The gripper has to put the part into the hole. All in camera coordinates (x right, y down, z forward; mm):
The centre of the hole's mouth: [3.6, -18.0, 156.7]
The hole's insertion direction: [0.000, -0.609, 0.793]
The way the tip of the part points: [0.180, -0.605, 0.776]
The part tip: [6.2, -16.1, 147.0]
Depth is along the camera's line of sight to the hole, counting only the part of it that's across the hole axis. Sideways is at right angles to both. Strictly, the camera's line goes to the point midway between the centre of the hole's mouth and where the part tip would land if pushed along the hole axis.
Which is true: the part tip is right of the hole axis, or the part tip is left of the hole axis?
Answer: Right

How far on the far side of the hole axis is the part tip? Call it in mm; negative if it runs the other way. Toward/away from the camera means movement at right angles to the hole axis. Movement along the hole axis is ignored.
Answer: -4.3

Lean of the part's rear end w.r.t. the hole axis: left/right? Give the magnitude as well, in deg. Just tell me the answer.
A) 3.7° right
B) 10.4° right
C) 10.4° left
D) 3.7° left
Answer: C
